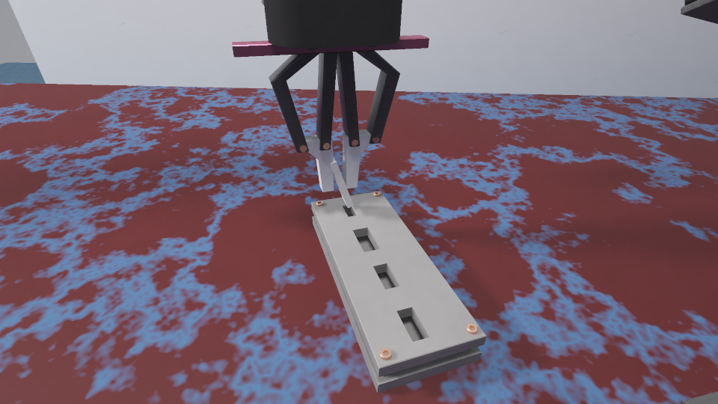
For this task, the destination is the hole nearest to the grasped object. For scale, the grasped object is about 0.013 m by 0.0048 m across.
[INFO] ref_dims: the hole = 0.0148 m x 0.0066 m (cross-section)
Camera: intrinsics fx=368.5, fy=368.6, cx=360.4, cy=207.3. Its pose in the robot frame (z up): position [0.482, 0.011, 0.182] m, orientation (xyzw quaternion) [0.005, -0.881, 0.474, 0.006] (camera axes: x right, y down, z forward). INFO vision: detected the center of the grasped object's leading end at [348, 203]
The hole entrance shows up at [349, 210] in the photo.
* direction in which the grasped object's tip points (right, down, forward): [0.28, 0.74, 0.61]
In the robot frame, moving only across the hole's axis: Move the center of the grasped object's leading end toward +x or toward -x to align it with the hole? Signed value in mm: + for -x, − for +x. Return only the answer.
1
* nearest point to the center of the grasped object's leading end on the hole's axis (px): [349, 202]
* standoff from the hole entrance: 7 mm
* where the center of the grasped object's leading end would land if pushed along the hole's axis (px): [348, 210]
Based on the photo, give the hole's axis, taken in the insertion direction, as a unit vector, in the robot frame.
[0.00, 0.00, -1.00]
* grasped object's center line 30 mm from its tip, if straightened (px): [348, 167]
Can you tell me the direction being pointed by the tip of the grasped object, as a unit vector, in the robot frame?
[-0.30, -0.10, -0.95]
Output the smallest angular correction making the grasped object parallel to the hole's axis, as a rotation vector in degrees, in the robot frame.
[6, -17, 0]
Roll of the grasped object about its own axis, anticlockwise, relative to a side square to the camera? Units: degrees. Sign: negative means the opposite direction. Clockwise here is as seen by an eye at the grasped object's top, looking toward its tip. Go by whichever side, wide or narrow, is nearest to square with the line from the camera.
4
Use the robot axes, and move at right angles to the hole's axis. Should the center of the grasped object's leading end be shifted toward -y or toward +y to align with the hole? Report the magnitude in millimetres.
0 mm
